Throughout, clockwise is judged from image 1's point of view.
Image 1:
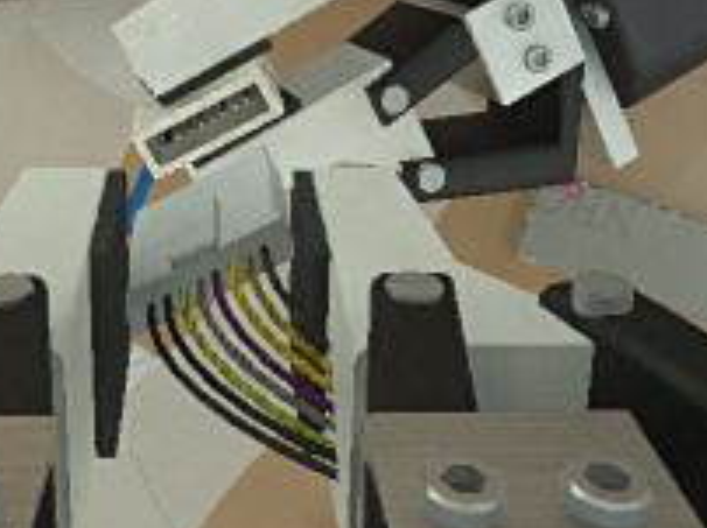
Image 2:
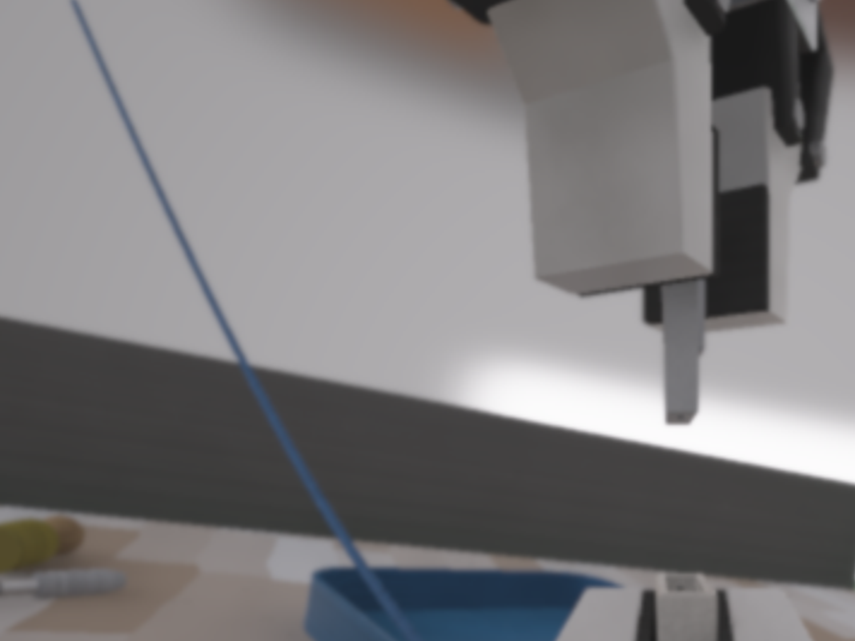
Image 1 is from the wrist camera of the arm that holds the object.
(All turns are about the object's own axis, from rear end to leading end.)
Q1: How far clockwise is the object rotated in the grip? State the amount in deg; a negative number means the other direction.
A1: -28.9
